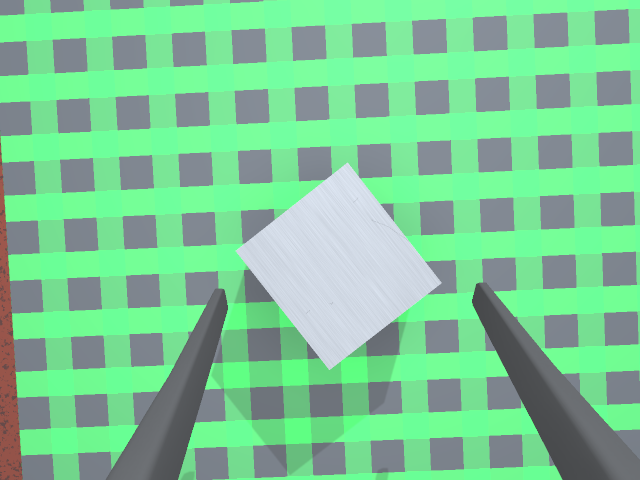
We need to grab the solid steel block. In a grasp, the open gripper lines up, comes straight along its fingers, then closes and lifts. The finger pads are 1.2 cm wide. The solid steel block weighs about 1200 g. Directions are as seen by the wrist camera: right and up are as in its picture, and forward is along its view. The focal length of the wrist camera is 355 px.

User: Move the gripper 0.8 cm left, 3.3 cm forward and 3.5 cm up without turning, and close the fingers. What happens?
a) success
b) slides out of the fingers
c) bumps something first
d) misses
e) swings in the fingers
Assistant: b

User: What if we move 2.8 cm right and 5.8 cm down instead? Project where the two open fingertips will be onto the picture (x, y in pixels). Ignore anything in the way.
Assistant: (295, 445) and (543, 440)

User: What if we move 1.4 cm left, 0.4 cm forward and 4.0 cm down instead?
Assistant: (194, 395) and (433, 390)
